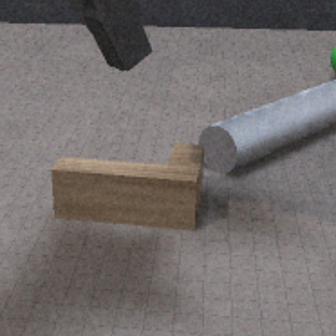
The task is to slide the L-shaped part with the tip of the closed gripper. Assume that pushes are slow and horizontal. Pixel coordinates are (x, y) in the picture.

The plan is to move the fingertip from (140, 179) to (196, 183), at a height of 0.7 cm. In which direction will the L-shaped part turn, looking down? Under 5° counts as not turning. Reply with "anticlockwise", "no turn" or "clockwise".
clockwise

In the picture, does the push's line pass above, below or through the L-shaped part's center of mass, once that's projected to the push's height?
Above it

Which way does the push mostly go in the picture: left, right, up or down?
right
